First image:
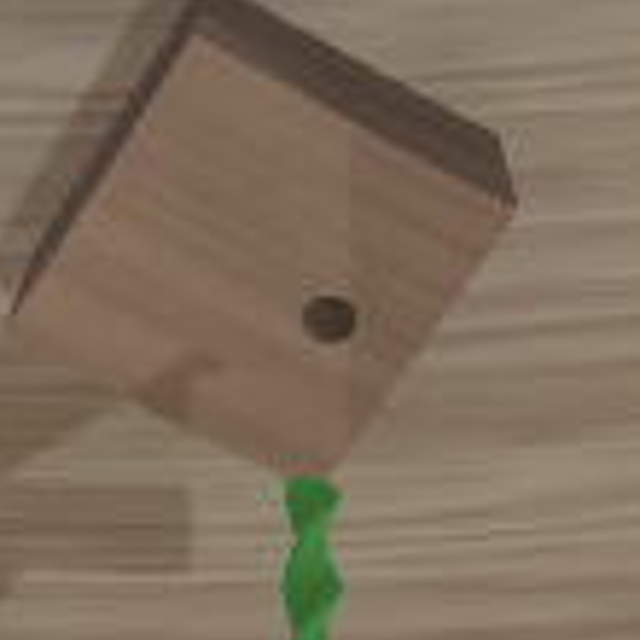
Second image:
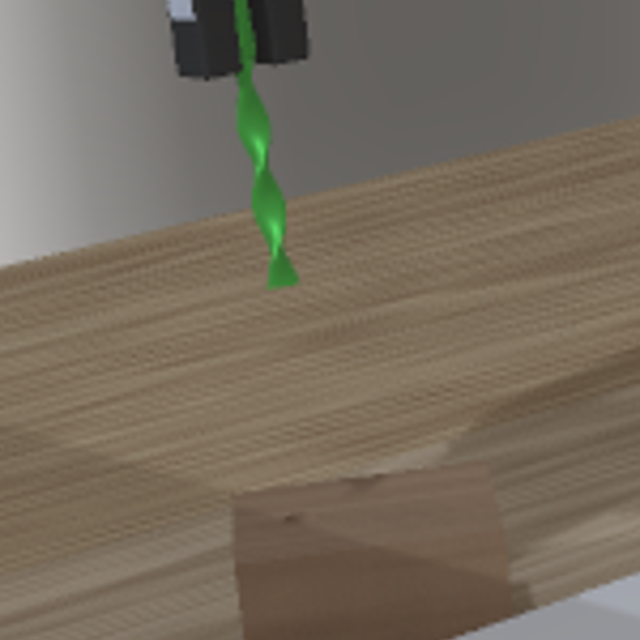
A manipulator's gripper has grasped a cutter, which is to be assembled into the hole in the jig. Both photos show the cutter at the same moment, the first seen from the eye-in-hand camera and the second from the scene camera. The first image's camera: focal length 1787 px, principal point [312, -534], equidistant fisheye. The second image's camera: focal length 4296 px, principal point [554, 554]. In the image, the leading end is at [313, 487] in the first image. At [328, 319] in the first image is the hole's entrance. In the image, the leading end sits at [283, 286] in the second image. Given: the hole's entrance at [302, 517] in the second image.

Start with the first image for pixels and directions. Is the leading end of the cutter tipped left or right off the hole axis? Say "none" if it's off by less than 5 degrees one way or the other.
none
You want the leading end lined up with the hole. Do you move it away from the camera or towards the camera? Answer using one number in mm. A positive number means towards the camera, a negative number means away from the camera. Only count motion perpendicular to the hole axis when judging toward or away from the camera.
-0.7
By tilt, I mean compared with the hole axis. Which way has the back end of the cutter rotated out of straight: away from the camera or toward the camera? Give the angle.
Away from the camera, 7°
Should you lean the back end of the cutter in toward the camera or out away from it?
toward
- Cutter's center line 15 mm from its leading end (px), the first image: [313, 591]
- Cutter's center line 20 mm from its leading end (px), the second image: [259, 158]
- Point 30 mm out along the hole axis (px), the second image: [278, 331]
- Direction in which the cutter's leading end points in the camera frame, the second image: [0.18, 0.97, 0.18]
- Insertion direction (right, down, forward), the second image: [0.11, 0.96, 0.27]
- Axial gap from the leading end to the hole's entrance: 37.0 mm
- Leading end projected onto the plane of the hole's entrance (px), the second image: [314, 515]
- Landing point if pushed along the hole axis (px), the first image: [313, 314]
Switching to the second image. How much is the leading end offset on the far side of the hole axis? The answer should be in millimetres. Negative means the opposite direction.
0.3
